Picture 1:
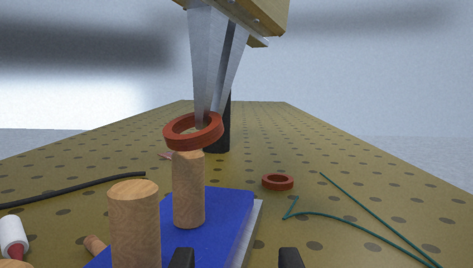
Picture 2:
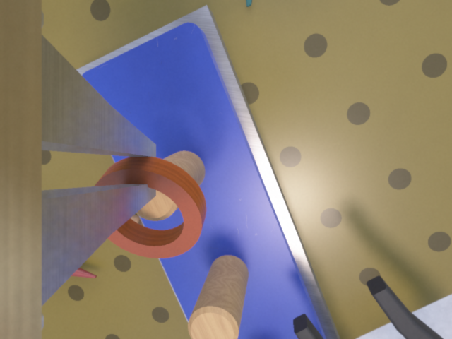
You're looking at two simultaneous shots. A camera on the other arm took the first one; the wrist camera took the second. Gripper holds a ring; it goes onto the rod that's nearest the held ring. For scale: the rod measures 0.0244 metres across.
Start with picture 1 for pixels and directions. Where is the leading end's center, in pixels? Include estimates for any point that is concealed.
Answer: [195, 135]
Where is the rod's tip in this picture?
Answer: [188, 151]
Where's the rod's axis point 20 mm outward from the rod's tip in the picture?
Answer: [187, 125]
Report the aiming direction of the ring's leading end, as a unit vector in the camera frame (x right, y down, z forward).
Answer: [0.19, 0.86, 0.47]
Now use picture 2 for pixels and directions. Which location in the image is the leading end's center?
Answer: [153, 202]
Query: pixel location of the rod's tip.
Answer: [150, 196]
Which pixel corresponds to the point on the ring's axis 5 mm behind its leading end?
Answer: [149, 210]
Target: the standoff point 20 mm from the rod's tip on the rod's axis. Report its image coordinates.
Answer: [131, 210]
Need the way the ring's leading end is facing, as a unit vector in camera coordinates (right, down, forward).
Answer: [0.12, -0.54, 0.84]
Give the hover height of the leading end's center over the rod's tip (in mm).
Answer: 13.1
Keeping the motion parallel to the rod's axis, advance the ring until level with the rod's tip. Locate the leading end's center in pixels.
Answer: [164, 193]
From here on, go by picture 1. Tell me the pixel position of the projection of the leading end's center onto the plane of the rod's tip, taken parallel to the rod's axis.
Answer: [195, 152]
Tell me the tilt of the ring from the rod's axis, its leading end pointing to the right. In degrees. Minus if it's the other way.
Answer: +14
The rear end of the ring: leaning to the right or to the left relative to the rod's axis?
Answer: Left
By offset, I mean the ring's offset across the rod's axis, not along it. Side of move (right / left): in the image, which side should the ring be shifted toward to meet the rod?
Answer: Left
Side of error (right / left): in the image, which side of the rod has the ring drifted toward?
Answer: Right
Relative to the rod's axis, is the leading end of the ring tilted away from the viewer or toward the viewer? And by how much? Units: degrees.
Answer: 16° away
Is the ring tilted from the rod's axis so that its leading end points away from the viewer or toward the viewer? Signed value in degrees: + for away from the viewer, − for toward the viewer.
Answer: +16
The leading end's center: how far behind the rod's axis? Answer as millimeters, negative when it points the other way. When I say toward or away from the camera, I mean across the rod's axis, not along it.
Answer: -3.3
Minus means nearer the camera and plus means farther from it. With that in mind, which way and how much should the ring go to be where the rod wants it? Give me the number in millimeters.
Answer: +3.3 mm
